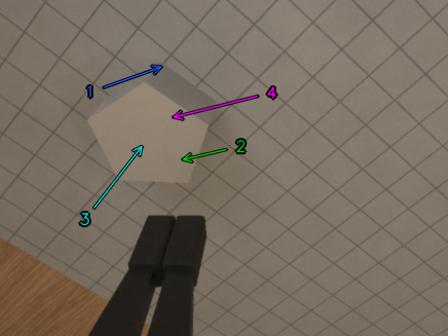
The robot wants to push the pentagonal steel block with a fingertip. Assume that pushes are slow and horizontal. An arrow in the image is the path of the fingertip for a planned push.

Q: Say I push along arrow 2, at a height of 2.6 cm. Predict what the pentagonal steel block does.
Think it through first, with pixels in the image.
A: The push goes from [226, 149] to [183, 159].
In the image, it goes mostly left.
The center of mass is at [156, 126]. Projected to the push's height, it's at [154, 131].
The push's line passes below the center of mass.
Pushing left, below the center of mass, turns it clockwise.
Answer: It slides, and turns clockwise by about 20° (seen from above).
